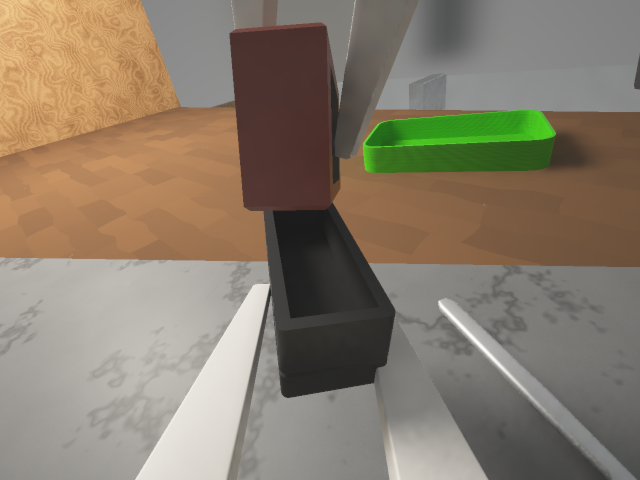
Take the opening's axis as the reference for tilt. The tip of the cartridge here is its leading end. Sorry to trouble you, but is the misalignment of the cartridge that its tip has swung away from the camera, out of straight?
No
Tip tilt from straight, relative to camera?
17.4° toward the camera.
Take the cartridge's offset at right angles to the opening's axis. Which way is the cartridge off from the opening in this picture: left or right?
left
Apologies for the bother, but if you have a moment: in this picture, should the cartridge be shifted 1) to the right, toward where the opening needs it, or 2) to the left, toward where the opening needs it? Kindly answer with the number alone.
1
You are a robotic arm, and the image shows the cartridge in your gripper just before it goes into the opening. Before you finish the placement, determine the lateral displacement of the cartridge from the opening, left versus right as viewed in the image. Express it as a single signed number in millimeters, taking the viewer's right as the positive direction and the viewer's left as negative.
-2.0 mm
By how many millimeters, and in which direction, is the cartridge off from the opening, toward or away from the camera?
10.3 mm away from the camera
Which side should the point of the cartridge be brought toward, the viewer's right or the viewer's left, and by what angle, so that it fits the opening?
The viewer's left, 1.9°
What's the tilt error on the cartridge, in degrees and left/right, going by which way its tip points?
1.9° right
